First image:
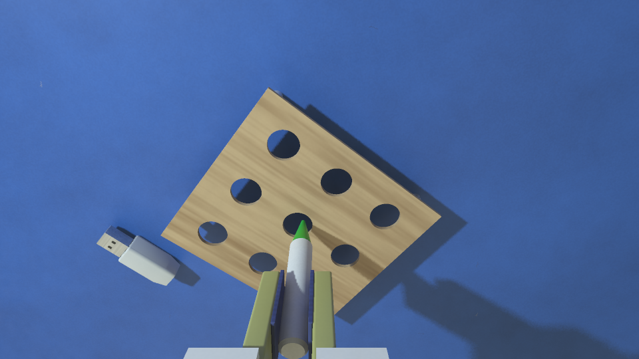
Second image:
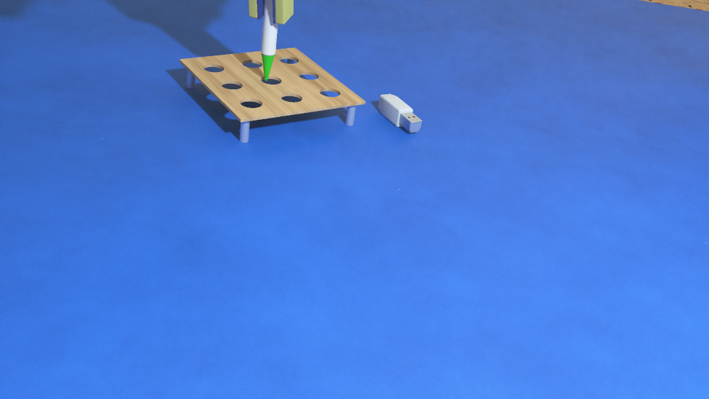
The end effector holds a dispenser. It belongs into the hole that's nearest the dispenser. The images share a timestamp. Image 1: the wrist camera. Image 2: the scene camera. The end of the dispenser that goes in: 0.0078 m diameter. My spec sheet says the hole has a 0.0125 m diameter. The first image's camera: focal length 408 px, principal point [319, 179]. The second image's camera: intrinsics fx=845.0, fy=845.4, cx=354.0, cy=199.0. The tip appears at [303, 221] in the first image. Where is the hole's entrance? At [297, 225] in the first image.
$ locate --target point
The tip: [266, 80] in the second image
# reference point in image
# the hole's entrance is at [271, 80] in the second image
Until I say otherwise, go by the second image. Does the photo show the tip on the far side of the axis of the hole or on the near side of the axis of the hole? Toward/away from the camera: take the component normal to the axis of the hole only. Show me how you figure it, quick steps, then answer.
The second image: tip at [266, 80], hole at [271, 80]
The first image: tip at [303, 221], hole at [297, 225]
Let g be the gap along the axis, d the offset away from the second image's camera, and s the offset to the right in the second image
s ≈ -2.9 mm
In the second image it looks -0.2 mm out along the axis: 0.92 g + 0.39 d = -0.2
In the first image it looks 2.1 mm across the axis (right is positive): 0.49 d - 0.87 s = 2.1
Solving: g = 0.1 mm, d = -0.9 mm
So: near side
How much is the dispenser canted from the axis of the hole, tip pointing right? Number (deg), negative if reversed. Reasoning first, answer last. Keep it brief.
Tip at [266, 80]
30 mm back along its center line: [269, 31]
If it were straight, that would be at [269, 31]
The difference has a component of 0.0 px left
At about 1.75 px/mm, that's 0.0 / 1.75 = 0.0 mm
Its rear end leans asin(0.0 / 30) = 0° that way
So: 0
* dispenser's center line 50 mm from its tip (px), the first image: [296, 312]
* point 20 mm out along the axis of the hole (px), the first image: [294, 255]
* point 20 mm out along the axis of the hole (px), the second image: [273, 48]
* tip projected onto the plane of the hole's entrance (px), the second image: [266, 80]
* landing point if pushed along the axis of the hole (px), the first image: [303, 221]
